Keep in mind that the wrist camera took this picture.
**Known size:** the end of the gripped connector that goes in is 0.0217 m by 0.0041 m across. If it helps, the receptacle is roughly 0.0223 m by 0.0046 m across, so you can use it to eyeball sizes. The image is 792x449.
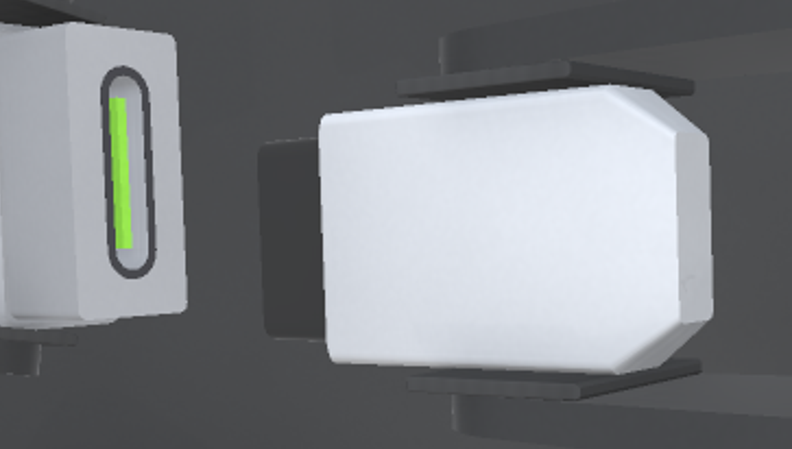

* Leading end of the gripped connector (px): (272, 241)
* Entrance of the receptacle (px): (128, 173)
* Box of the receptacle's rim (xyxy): [107, 75, 149, 268]
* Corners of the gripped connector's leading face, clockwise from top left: (254, 143), (282, 144), (289, 336), (262, 339)
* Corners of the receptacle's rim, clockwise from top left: (107, 75), (140, 79), (149, 267), (116, 268)
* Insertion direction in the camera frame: [-0.81, 0.00, 0.58]
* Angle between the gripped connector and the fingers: 0°
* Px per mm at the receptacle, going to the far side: 7.1
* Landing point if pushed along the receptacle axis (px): (160, 244)
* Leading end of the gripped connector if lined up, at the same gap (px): (241, 163)
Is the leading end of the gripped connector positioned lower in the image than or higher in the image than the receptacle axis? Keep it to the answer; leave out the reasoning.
Lower
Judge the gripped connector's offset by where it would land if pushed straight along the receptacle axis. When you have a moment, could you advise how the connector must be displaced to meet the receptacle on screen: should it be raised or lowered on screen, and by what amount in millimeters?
Raised, 9 mm
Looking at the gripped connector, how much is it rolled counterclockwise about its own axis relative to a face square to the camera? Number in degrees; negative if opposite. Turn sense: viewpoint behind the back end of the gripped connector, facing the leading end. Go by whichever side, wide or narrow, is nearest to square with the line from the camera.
0
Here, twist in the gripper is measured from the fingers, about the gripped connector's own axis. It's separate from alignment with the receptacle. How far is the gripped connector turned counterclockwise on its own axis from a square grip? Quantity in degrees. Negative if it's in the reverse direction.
0
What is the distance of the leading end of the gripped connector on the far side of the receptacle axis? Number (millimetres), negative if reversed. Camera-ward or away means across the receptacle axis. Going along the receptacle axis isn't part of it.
4
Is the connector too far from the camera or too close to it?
Too far from the camera, by 4 mm.
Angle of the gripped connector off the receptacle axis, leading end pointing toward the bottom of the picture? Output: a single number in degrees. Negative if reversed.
0
